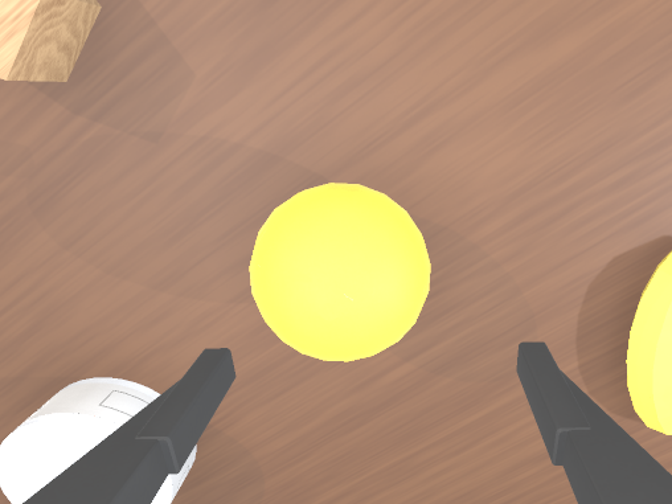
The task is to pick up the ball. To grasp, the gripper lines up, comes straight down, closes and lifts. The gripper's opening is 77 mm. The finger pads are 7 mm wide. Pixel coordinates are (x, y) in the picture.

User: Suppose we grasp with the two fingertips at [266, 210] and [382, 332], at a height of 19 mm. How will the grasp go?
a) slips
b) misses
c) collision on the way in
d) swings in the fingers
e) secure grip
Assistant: e
